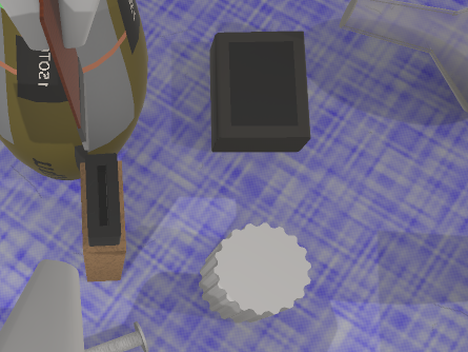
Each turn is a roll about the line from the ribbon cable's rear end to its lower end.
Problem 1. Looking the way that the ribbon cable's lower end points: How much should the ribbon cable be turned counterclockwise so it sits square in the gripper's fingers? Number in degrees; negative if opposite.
-0.2
